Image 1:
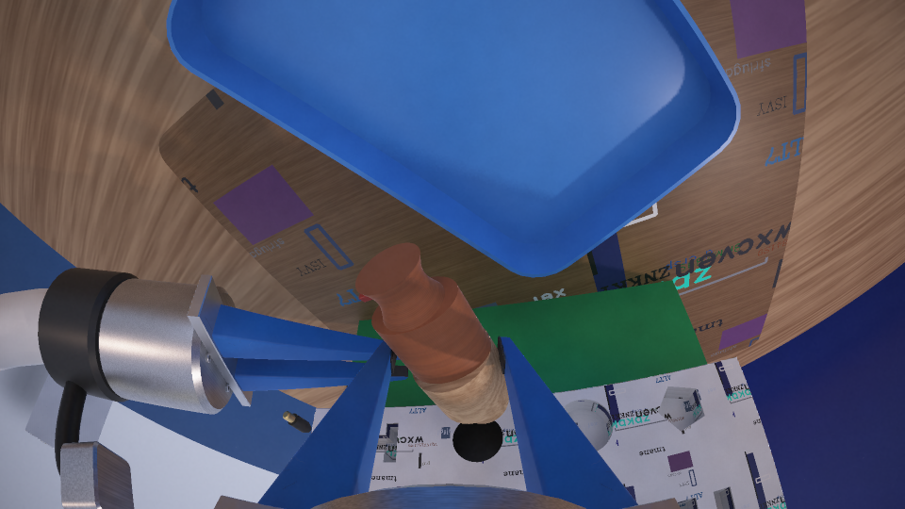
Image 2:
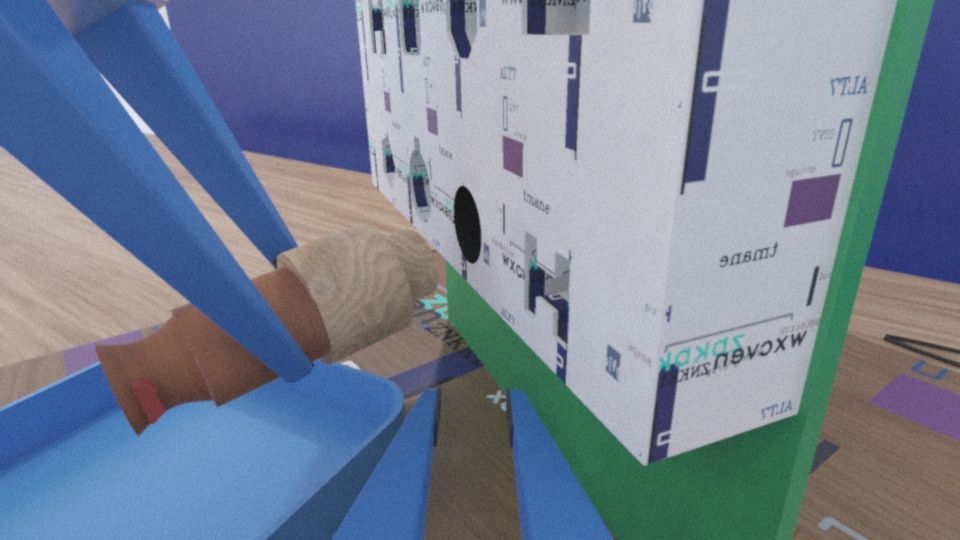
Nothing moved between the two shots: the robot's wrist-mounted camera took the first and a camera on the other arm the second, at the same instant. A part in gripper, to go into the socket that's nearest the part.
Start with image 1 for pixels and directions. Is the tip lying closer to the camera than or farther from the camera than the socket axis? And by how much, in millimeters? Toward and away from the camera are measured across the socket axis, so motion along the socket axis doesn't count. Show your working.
Image 1: tip at (486, 403), socket at (477, 438)
Image 2: tip at (419, 260), socket at (466, 225)
Let g be the gap along the axis, d the offset away from image 1's camera, and s the offset to the right in image 1
s ≈ 9.3 mm
In image 1 it looks 13.2 mm out along the axis: 0.35 g + 0.93 d - 0.06 s = 13.2
In image 2 it looks 16.2 mm out along the axis: 0.94 g + 0.02 d + 0.33 s = 16.2
Solving: g = 13.8 mm, d = 9.6 mm
So: farther, 9.6 mm

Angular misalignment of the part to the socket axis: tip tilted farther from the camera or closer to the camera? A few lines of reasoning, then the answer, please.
Tip at (486, 403)
50 mm back along its center line: (437, 337)
If it were straight, that would be at (470, 346)
The difference has a component of 22.2 px farther from the camera
At about 2.25 px/mm, that's 22.2 / 2.25 = 9.9 mm
Its back end leans asin(9.9 / 50) = 11° that way, so its tip points closer to the camera
So: closer

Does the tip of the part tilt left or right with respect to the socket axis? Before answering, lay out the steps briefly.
Tip at (486, 403)
50 mm back along its center line: (437, 337)
If it were straight, that would be at (470, 346)
The difference has a component of 28.4 px left
At about 2.76 px/mm, that's 28.4 / 2.76 = 10.3 mm
Its back end leans asin(10.3 / 50) = 12° that way, so its tip points right
So: right
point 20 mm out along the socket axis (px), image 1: (471, 423)
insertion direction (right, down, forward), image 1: [0.19, 0.71, 0.68]
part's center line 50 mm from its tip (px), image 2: (264, 327)
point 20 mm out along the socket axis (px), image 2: (402, 234)
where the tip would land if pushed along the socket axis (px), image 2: (460, 253)
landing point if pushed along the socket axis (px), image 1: (490, 415)

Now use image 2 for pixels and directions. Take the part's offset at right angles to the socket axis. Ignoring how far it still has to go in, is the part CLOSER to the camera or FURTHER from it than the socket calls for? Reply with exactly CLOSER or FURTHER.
FURTHER

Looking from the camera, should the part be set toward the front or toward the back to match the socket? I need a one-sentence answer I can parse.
It should be set toward the front.

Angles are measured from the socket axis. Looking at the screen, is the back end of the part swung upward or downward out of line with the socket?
downward
